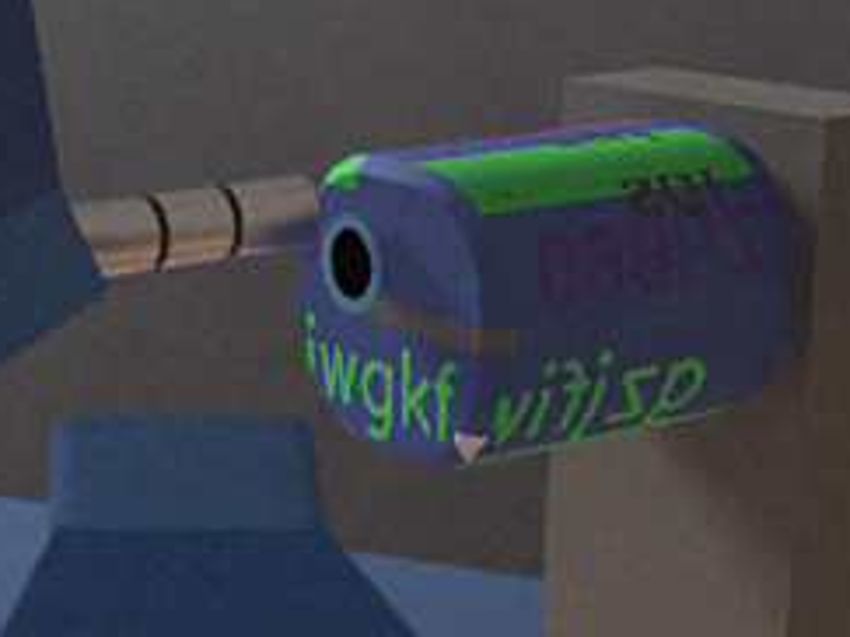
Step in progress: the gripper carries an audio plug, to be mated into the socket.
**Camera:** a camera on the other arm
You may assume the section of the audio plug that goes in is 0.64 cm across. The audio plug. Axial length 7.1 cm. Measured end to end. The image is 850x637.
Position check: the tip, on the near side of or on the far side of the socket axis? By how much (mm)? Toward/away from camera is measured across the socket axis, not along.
near side, 1 mm
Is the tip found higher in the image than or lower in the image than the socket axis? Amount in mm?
higher, 5 mm
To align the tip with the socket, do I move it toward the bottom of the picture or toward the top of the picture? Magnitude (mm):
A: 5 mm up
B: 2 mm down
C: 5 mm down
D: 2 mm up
C
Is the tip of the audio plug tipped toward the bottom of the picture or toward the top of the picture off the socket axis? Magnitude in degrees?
0°
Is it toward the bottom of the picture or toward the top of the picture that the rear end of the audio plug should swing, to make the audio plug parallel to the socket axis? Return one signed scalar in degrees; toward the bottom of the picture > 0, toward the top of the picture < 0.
0
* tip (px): [309, 209]
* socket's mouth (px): [351, 263]
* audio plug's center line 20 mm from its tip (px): [116, 237]
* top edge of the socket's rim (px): [346, 227]
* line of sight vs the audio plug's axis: 57°
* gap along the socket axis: 5 mm
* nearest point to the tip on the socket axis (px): [308, 270]
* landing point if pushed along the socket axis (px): [352, 203]
